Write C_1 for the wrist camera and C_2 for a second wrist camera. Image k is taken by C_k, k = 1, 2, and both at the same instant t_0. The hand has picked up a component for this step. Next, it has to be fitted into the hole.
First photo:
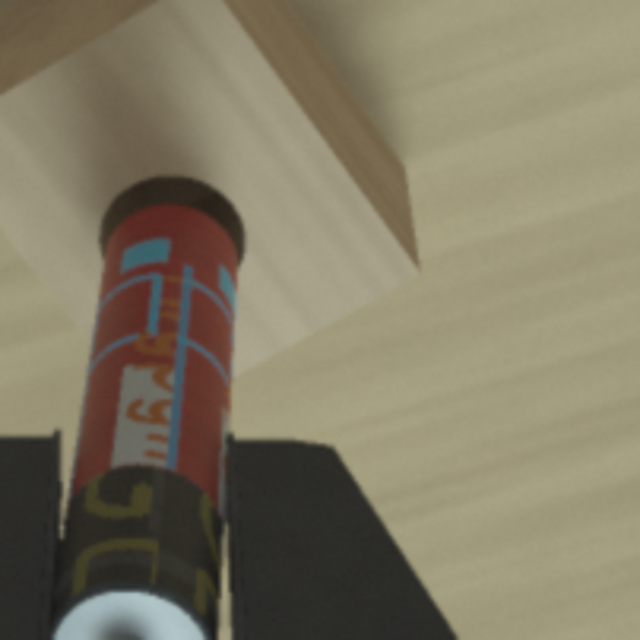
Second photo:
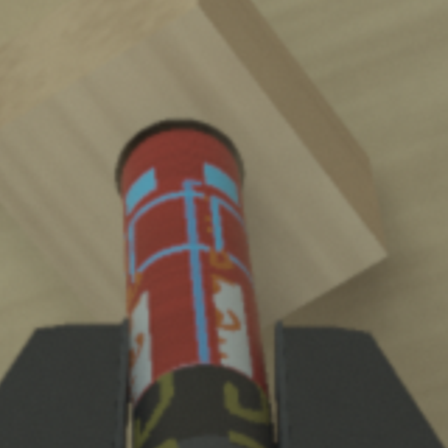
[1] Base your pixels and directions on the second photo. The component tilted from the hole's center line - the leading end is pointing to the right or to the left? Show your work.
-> Leading end at (180,178)
30 mm back along its center line: (199,399)
If it were straight, that would be at (187,399)
The difference has a component of 12.7 px to the right
At about 13.32 px/mm, that's 12.7 / 13.32 = 1.0 mm
Its tail end leans asin(1.0 / 30) = 2° that way, so its leading end points to the left
Final answer: Left
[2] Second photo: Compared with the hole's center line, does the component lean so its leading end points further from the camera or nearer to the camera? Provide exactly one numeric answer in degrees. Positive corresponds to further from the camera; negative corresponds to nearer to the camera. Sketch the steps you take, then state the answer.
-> If it were straight, the component would be seen about 32° from end-on
It's seen about 33° from end-on
Its tail end leans 33 - 32 = 1° further from the camera, so its leading end points nearer to the camera
Final answer: -1
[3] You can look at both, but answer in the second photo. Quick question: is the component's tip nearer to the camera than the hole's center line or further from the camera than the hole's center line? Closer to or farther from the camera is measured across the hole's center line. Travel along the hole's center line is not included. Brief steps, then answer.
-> The second photo: leading end at (180,178), hole at (179,175)
The first photo: leading end at (171,260), hole at (172,240)
Let g be the gap along the axis, d the offset away from the second photo's camera, and s the offset to the right in the second photo
s ≈ 0.0 mm
In the second photo it looks 0.3 mm out along the axis: 0.53 g + 0.85 d = 0.3
In the first photo it looks 1.6 mm out along the axis: 0.52 g - 0.85 d + 0.05 s = 1.6
Solving: g = 1.8 mm, d = -0.8 mm
Final answer: Nearer
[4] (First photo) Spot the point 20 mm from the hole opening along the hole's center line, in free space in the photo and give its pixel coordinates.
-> (165,391)
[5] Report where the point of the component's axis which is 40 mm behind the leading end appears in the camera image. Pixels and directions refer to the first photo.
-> (135,611)
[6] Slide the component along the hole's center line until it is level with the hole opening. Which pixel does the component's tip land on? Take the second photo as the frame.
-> (179,168)
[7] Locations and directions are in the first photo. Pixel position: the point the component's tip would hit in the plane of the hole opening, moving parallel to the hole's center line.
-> (172,248)
